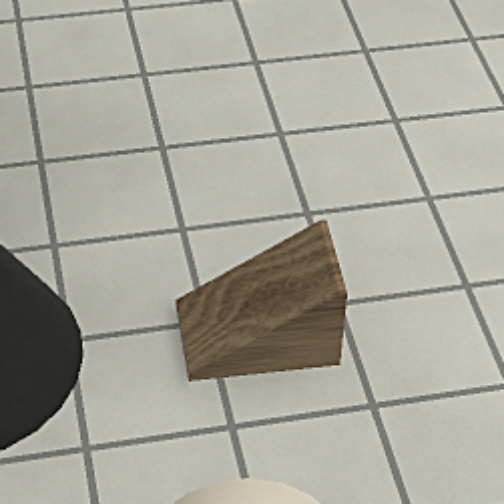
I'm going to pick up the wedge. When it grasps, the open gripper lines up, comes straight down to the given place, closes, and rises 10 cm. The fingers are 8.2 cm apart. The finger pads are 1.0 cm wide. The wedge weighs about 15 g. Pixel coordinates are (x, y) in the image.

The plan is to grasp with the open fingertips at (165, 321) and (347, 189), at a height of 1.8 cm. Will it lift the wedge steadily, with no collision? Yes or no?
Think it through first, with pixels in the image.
Way in: clear.
The fingers overlap it by 0.5 cm from their tips.
They meet a corner or a slope.
That's too steep for friction to hold.
Answer: No
